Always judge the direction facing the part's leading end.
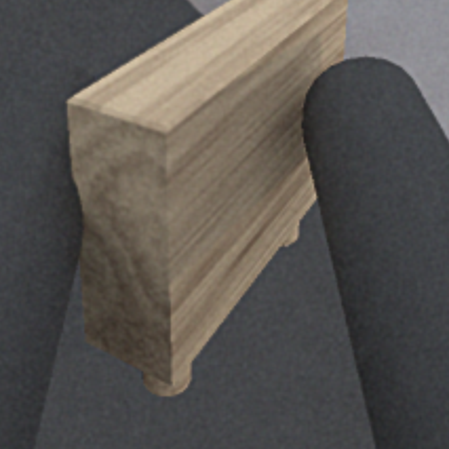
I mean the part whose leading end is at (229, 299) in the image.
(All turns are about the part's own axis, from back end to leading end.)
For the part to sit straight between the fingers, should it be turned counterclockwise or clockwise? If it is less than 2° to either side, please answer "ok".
Clockwise

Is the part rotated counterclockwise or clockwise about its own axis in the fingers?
Counterclockwise
